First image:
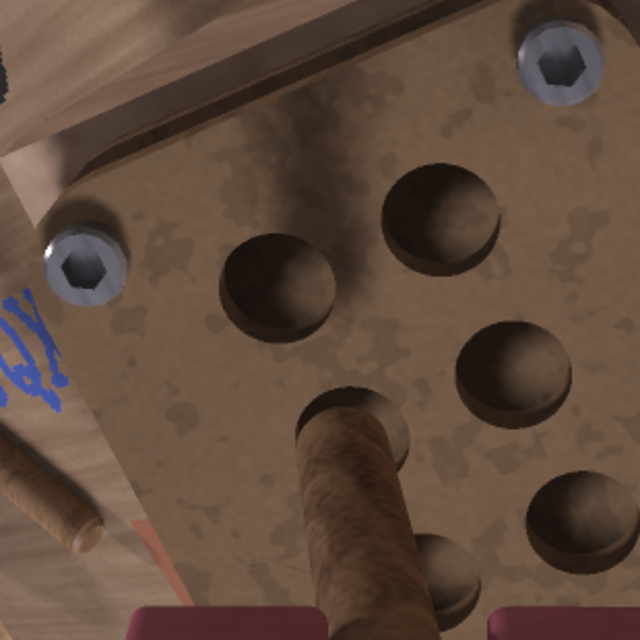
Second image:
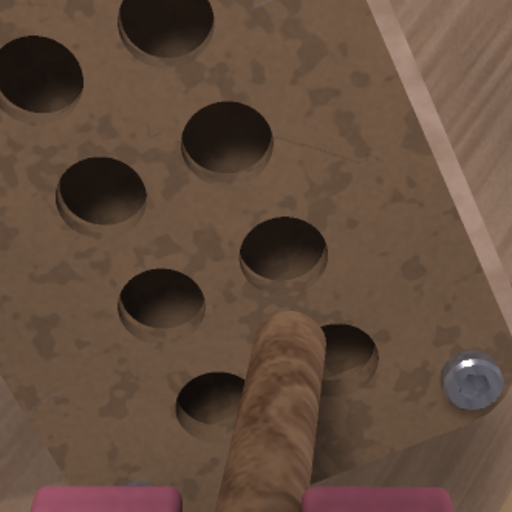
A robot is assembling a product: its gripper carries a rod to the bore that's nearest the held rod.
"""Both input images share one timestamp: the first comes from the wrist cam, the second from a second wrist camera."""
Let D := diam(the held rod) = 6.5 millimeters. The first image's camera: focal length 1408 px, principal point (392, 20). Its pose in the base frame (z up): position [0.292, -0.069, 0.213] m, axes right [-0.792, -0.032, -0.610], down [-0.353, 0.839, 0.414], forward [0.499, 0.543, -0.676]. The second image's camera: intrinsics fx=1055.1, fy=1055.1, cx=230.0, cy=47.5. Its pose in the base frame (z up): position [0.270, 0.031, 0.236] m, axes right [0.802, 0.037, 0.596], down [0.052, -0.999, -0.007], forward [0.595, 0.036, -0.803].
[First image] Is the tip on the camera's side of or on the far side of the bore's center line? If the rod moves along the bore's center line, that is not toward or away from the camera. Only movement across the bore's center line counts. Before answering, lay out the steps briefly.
The first image: tip at (341, 443), bore at (352, 439)
The second image: tip at (291, 336), bore at (283, 256)
Let g be the gap along the axis, d the offset away from the first image's camera, and s the offset to the right in the first image
s ≈ -0.8 mm
In the first image it looks 0.3 mm out along the axis: 0.48 g + 0.88 d + 0.01 s = 0.3
In the second image it looks 7.2 mm out along the axis: 0.5 g - 0.83 d - 0.23 s = 7.2
Solving: g = 7.7 mm, d = -3.8 mm
So: Camera's side
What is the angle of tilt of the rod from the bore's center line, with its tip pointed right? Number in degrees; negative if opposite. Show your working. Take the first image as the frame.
Tip at (341, 443)
20 mm back along its center line: (376, 623)
If it were straight, that would be at (313, 623)
The difference has a component of 62.4 px right
At about 17.97 px/mm, that's 62.4 / 17.97 = 3.5 mm
Its rear end leans asin(3.5 / 20) = 10° that way, so its tip points left
So: -10
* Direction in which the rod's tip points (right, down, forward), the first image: [-0.13, -0.21, 0.97]
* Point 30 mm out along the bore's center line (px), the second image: (313, 473)
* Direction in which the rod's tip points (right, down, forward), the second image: [0.15, -0.31, 0.94]
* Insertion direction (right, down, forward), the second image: [-0.02, -0.32, 0.95]
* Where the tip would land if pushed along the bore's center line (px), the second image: (285, 291)
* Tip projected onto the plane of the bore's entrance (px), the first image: (348, 392)
